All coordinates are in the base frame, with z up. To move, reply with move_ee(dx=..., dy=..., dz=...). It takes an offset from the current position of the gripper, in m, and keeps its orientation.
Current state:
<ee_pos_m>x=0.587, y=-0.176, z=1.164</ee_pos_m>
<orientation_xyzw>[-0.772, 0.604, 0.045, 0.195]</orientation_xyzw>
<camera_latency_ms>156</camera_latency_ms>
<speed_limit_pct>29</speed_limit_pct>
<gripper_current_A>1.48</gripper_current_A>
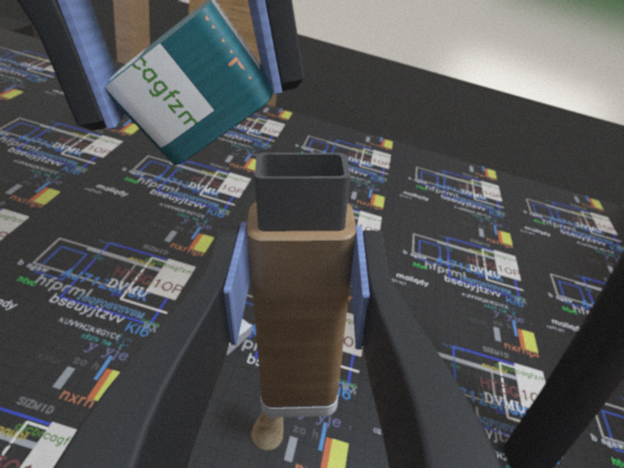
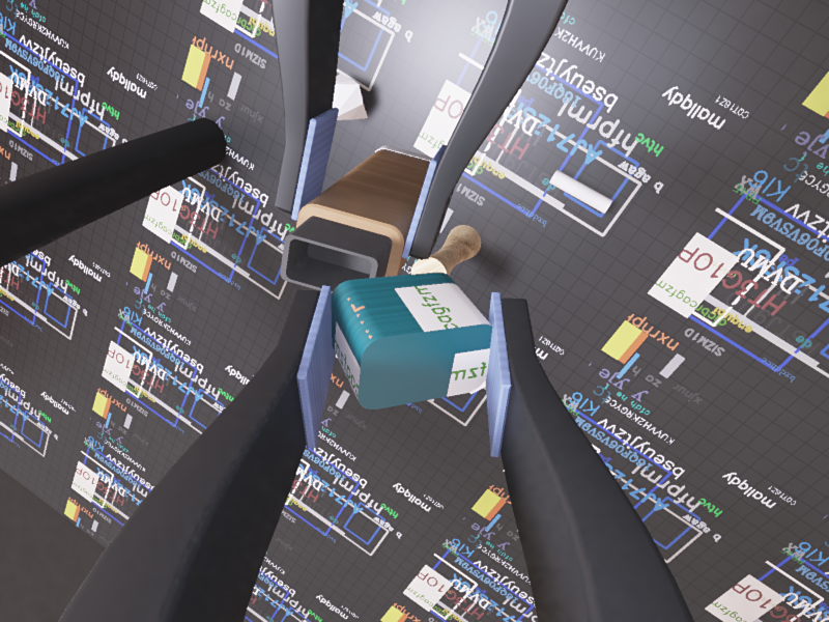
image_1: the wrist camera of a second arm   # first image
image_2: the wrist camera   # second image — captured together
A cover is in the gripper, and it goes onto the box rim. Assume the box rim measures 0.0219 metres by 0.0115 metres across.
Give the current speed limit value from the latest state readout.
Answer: 29%

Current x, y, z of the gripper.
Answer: x=0.587, y=-0.176, z=1.164
